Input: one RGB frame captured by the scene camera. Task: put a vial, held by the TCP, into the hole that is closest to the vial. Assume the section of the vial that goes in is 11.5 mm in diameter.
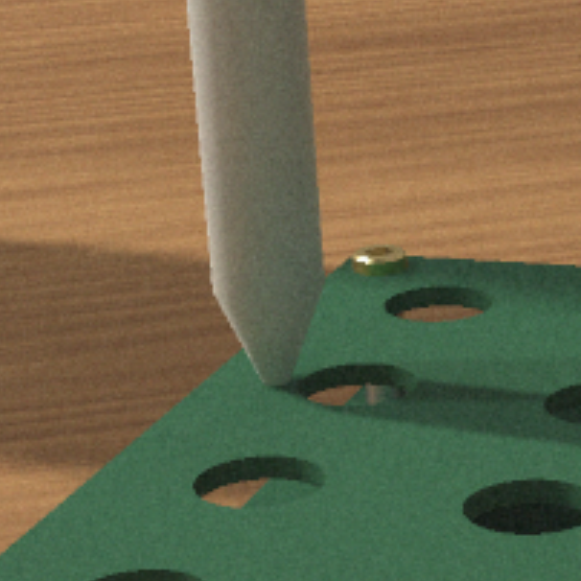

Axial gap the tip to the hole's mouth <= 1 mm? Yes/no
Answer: Yes

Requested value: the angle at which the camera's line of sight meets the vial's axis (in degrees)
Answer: 70

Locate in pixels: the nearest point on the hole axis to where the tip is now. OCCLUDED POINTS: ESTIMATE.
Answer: (357, 382)

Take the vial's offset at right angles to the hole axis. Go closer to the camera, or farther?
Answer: Closer.

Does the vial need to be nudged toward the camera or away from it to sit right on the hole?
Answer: Toward it

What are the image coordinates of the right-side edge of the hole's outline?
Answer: (418, 380)

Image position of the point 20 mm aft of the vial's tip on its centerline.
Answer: (261, 193)

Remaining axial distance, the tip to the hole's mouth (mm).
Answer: 0.2 mm

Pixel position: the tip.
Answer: (276, 381)

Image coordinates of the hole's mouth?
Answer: (357, 384)

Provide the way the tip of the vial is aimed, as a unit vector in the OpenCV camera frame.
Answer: [0.05, 0.91, 0.42]

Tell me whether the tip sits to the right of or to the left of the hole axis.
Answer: Left

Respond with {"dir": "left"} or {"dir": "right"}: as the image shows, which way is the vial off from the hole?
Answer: {"dir": "left"}

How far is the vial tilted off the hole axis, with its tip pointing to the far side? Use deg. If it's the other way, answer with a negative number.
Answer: 0

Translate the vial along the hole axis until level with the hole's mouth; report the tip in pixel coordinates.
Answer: (276, 382)

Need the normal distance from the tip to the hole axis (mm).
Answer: 8.6
